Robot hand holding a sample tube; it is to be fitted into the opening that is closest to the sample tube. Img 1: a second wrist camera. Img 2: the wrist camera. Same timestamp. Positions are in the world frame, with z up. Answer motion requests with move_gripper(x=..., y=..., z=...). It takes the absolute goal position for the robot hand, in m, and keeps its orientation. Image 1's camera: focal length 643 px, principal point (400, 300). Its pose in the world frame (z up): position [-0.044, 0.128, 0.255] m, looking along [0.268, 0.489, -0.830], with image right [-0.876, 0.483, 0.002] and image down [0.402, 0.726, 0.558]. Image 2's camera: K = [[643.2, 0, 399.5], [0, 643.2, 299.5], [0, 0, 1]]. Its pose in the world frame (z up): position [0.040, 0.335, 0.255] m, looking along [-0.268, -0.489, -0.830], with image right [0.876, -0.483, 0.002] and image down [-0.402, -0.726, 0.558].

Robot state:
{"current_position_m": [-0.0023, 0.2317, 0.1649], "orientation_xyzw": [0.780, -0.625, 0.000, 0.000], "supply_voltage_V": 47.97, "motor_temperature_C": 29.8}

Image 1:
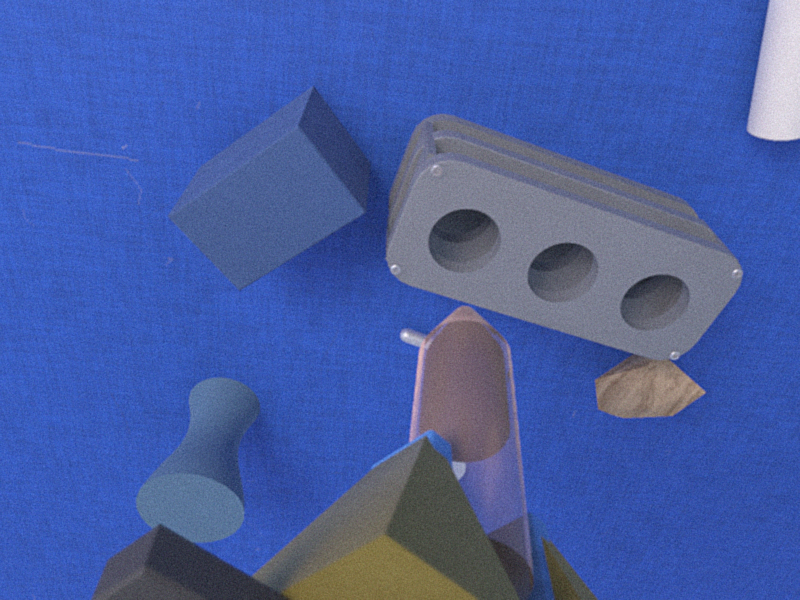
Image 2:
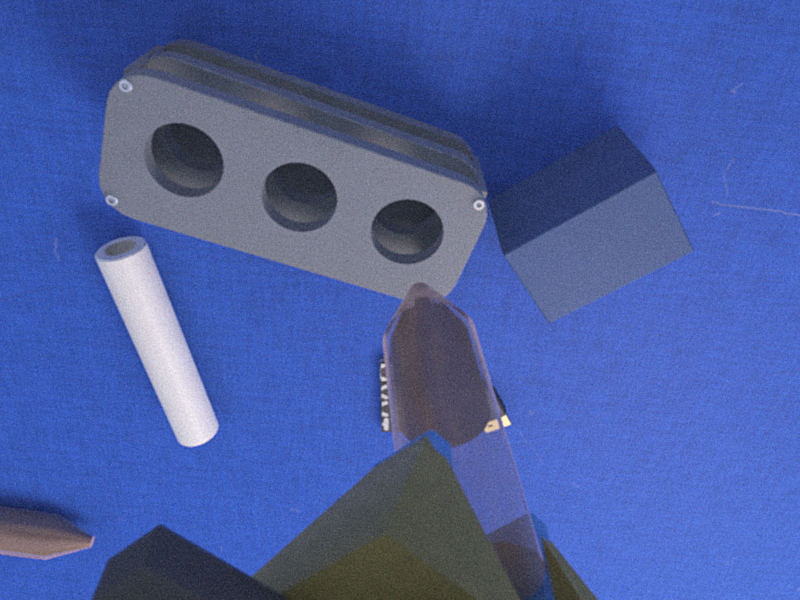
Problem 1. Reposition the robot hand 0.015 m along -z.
move_gripper(x=-0.0023, y=0.2317, z=0.1499)
